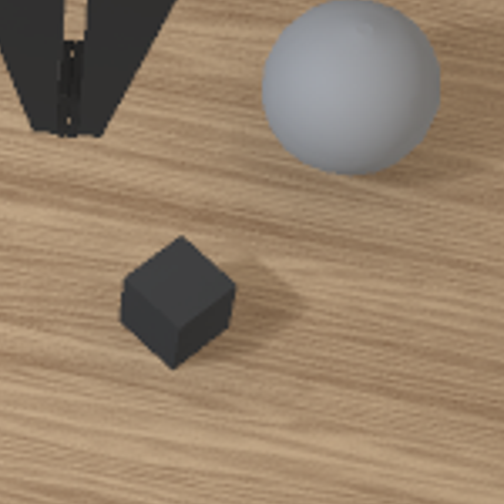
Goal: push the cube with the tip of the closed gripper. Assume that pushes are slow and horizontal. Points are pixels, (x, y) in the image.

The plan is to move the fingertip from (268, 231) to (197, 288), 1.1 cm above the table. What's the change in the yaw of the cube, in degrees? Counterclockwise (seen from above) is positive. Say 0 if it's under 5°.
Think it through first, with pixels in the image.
In the image, it goes mostly left.
The center of mass is at (177, 303).
The push's line passes through the center of mass.
Pushing left, through the center of mass, slides it with almost no turn.
Answer: 0
